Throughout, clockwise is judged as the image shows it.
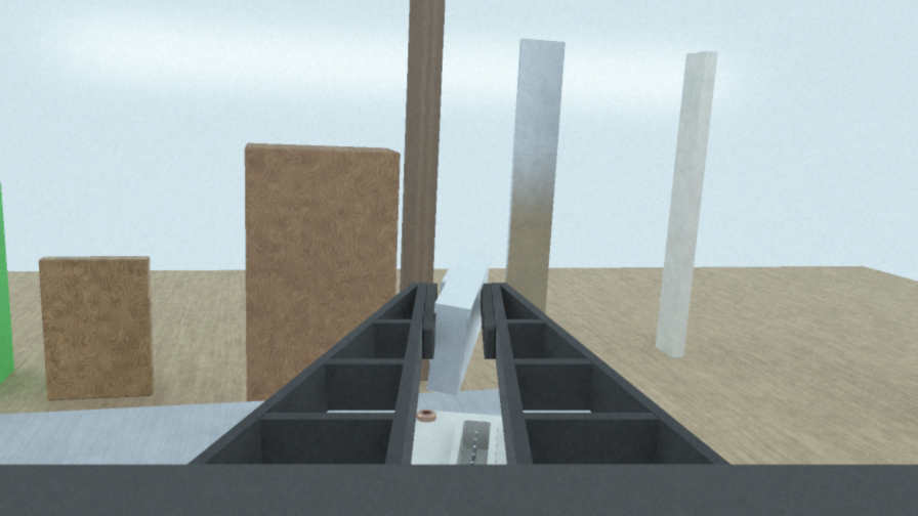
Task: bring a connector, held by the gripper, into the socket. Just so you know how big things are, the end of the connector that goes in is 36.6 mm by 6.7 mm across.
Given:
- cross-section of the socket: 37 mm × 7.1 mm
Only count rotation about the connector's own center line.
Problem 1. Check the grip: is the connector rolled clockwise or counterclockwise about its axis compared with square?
clockwise

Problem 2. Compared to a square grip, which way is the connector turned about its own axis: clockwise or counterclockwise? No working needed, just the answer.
clockwise
